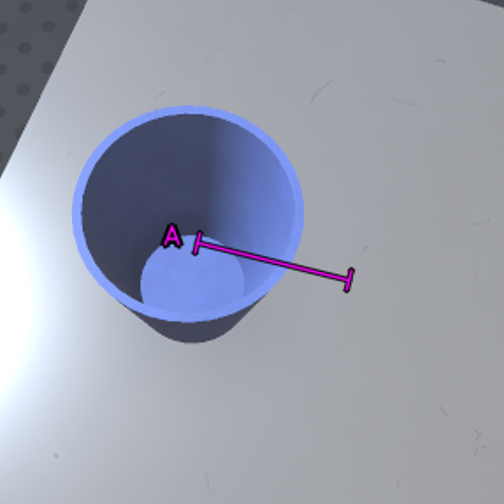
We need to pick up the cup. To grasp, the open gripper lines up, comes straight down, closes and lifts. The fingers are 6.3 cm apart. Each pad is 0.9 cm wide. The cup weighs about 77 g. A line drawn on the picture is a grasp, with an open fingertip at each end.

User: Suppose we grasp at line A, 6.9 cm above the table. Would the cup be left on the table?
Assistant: No.
